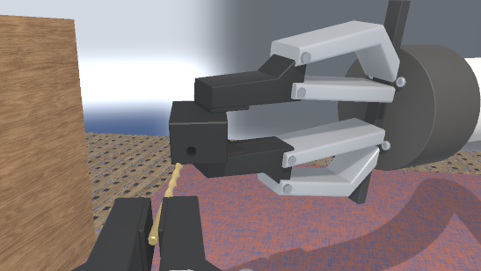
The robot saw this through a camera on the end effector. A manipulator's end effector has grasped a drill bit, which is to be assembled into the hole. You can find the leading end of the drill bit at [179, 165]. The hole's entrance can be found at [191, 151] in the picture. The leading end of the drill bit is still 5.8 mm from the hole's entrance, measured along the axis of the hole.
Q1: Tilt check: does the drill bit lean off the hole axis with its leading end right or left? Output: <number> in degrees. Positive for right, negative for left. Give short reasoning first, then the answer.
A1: Leading end at [179, 165]
50 mm back along its center line: [153, 237]
If it were straight, that would be at [172, 237]
The difference has a component of 18.7 px left
At about 3.42 px/mm, that's 18.7 / 3.42 = 5.5 mm
Its back end leans asin(5.5 / 50) = 6° that way, so its leading end points right
Answer: 6

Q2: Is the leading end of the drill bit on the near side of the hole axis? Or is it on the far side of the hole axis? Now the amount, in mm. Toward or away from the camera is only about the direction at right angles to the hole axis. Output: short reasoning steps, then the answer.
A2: Leading end at [179, 165], hole at [191, 151]
Gap along the axis ≈ 5.8 mm
Pushed straight in, it lands at [180, 159]
Its miss has a component of 8.8 px to the far side
Scale that way ≈ 2.25 px/mm
Offset = 8.8 / 2.25 = 3.9 mm
Answer: far side, 3.9 mm

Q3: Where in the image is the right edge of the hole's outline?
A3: [196, 151]

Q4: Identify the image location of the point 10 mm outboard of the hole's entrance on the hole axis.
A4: [190, 161]

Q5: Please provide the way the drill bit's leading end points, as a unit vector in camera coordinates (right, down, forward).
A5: [0.10, -0.45, 0.89]

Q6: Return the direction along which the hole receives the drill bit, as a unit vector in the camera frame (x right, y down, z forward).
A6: [-0.01, -0.45, 0.89]

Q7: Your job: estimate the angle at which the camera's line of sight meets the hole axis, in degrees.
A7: 23 degrees
